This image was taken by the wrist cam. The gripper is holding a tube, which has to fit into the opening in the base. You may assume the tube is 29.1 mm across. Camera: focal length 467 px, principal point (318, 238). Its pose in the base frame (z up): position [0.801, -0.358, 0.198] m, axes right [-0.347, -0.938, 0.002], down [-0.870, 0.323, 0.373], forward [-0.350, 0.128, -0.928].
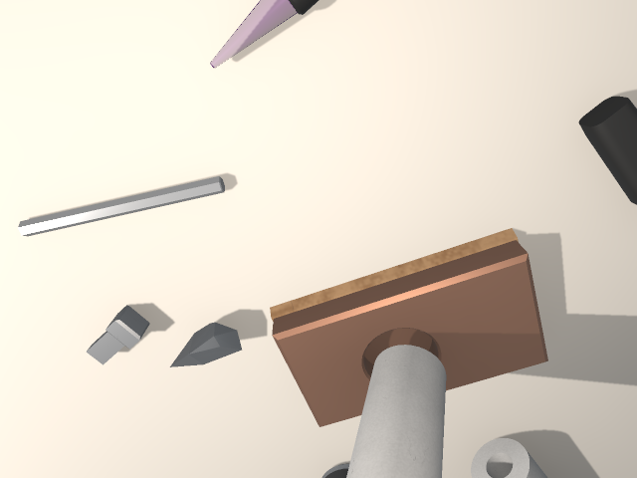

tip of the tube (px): (409, 373)
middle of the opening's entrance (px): (401, 360)
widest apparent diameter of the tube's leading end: 73 px
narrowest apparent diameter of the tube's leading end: 54 px
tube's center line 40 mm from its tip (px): (397, 455)
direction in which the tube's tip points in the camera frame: [0.27, -0.44, 0.86]
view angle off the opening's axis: 42°
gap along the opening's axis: 8 mm
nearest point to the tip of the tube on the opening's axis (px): (405, 373)
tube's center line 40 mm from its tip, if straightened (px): (434, 458)
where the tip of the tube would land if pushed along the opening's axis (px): (405, 360)
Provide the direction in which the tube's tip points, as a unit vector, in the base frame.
[-0.01, -0.28, -0.96]
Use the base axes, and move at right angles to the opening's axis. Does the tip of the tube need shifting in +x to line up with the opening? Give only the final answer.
yes
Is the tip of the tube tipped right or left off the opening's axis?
right
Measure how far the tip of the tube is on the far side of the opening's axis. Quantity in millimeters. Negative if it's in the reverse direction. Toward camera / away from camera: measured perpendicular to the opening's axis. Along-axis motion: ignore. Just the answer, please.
1
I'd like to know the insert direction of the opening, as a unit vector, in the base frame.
[0.08, 0.00, -1.00]
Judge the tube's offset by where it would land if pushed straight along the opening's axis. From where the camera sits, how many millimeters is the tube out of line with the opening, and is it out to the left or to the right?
2 mm, to the right
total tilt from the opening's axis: 17°
